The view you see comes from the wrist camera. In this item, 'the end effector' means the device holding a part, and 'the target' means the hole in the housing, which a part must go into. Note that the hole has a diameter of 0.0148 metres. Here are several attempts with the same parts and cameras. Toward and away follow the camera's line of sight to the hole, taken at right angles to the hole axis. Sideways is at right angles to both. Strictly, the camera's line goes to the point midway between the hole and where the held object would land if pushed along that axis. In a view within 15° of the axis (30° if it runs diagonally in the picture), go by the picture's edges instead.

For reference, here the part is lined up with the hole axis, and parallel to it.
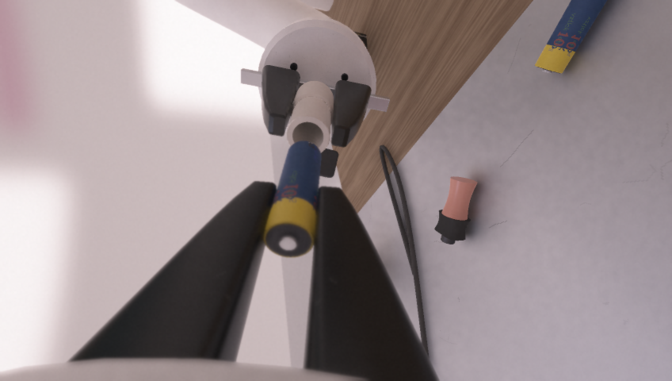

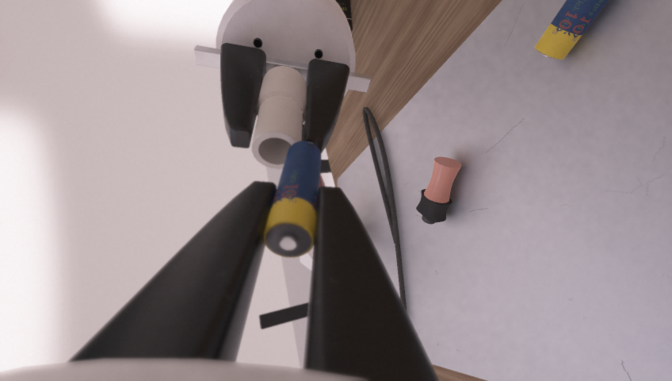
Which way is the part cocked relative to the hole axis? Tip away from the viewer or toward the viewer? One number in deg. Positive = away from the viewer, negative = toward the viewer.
12
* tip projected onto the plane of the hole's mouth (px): (304, 152)
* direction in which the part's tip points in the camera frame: [0.00, -0.57, 0.82]

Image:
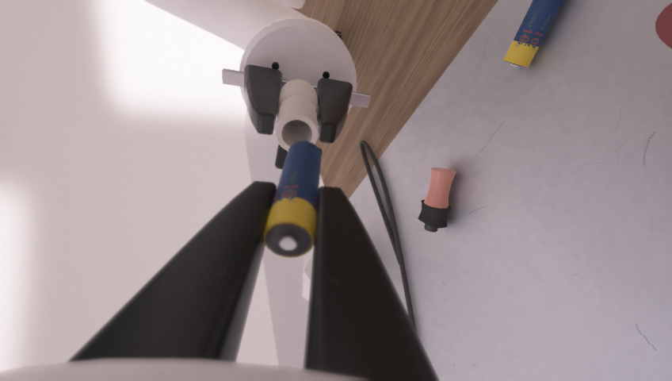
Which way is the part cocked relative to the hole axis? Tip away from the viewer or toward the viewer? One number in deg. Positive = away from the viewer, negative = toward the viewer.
0
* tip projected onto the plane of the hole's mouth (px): (304, 132)
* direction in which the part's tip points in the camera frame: [0.00, -0.57, 0.82]

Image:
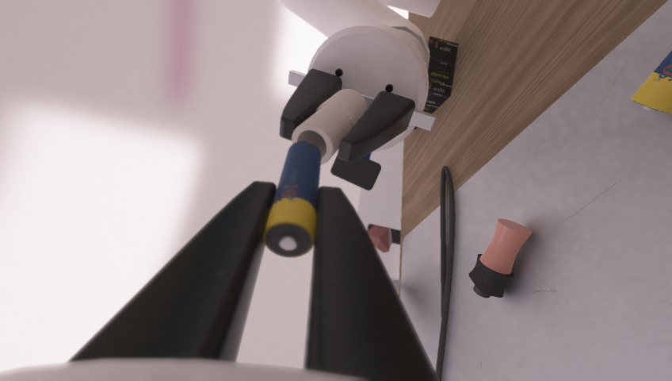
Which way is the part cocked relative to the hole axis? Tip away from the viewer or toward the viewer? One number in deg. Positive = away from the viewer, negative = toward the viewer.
14
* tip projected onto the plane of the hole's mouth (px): (316, 143)
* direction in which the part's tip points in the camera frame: [0.00, -0.57, 0.82]

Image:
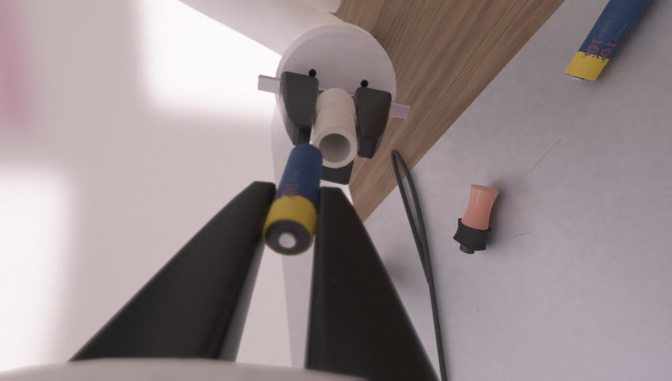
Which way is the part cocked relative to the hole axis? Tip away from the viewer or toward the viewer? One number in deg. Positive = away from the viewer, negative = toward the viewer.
3
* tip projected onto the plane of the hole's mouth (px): (308, 147)
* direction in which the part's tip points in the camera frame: [0.02, -0.54, 0.84]
